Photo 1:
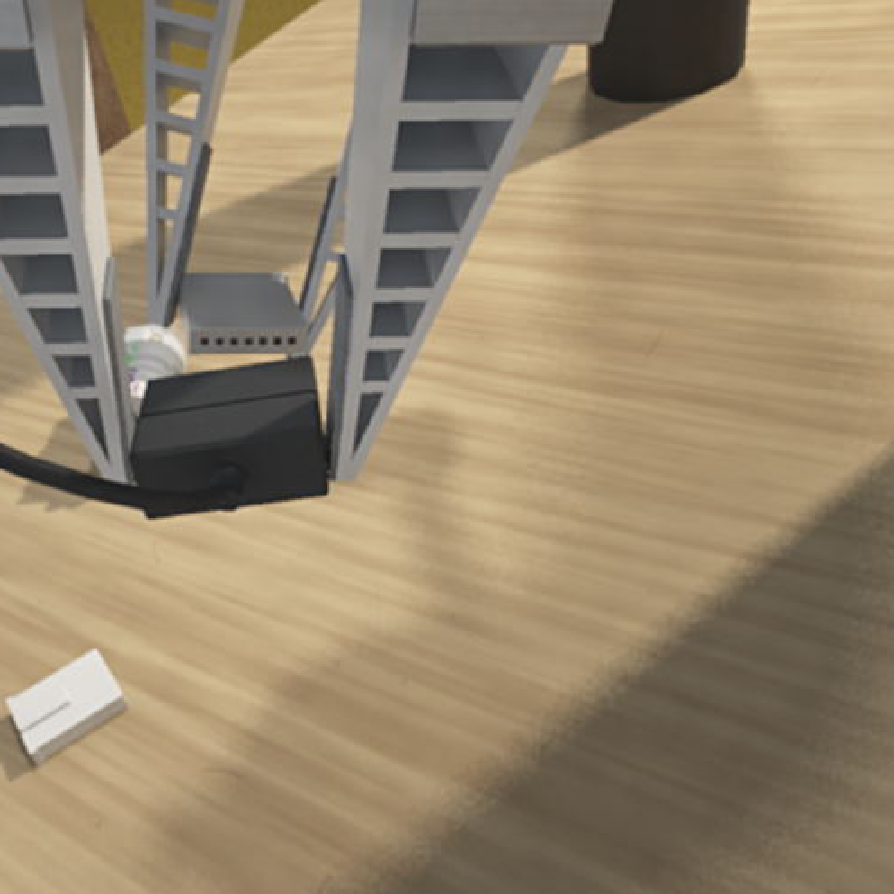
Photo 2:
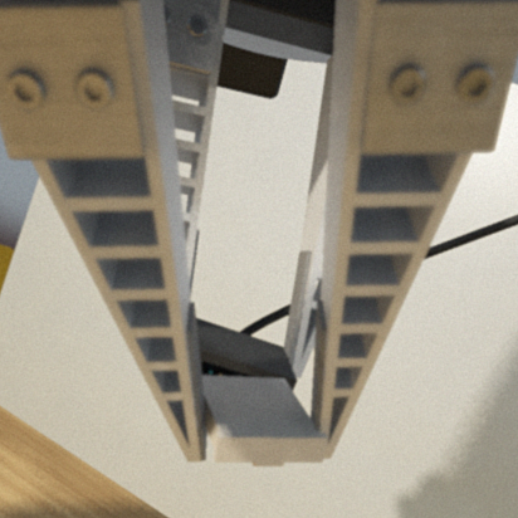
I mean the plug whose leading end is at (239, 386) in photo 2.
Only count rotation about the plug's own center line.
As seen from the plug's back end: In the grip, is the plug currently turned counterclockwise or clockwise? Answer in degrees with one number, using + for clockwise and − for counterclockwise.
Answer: 10
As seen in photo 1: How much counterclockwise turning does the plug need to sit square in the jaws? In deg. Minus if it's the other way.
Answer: -10
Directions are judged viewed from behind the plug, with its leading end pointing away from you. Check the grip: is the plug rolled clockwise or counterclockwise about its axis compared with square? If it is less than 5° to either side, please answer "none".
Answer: Clockwise
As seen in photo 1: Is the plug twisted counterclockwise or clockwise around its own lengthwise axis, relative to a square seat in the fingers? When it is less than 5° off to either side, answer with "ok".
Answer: Counterclockwise
